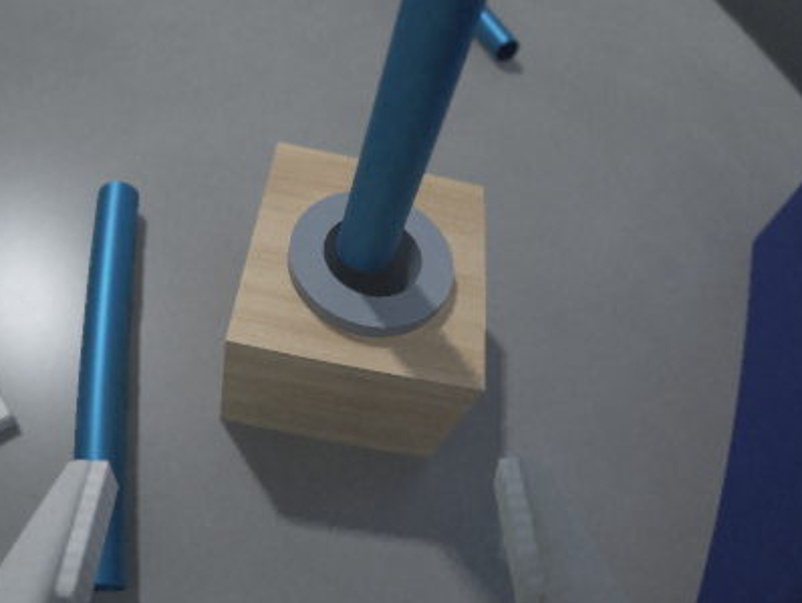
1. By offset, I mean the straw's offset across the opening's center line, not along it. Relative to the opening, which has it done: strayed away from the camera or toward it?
toward

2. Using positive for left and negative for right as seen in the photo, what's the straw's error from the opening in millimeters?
+1.7 mm

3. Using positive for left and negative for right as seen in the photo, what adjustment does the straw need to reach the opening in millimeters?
-1.7 mm
